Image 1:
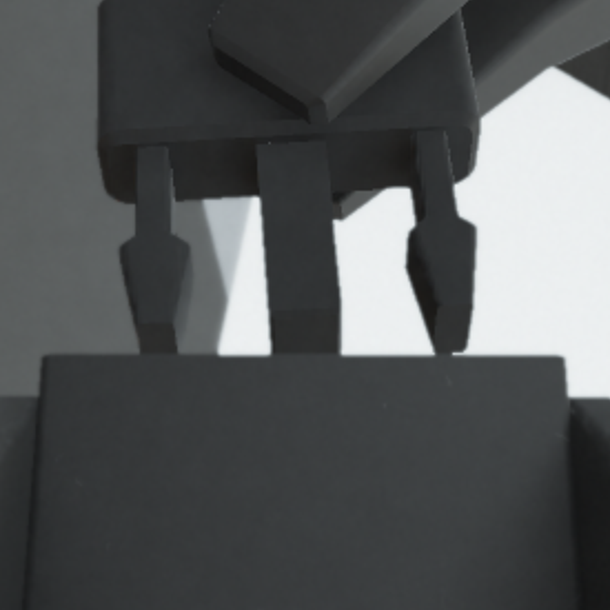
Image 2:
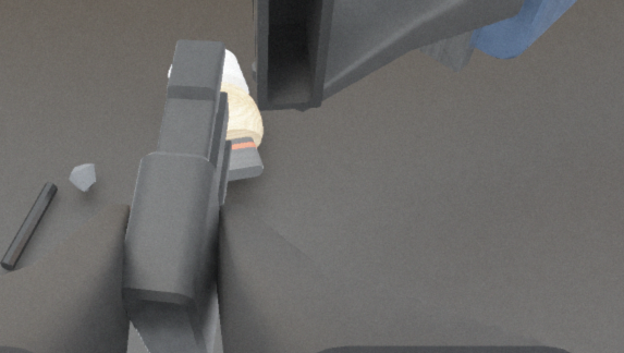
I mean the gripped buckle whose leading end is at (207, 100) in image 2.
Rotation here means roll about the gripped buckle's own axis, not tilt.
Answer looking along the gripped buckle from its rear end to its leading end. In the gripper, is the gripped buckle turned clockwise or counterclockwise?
Counterclockwise

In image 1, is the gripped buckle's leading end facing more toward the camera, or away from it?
Toward

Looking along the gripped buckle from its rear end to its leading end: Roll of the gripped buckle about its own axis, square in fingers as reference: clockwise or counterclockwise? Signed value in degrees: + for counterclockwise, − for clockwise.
6
